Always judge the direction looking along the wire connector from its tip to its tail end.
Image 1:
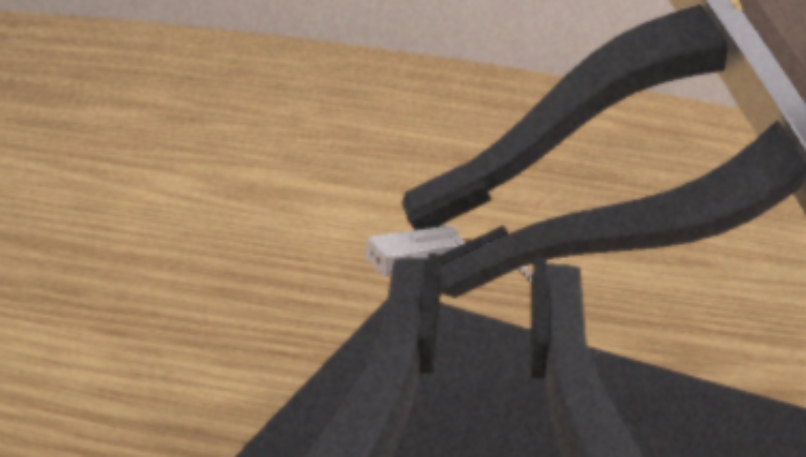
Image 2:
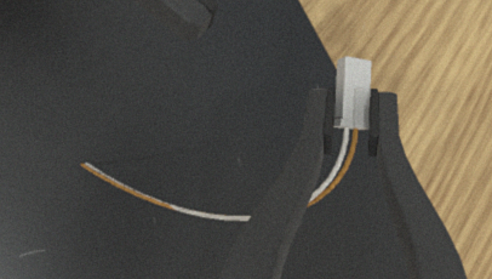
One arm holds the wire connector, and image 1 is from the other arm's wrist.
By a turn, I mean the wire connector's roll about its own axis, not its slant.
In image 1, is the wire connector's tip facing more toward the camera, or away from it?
Toward
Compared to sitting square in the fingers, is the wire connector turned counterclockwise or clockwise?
Counterclockwise
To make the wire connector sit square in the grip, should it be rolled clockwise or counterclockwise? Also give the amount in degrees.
Clockwise, 30°
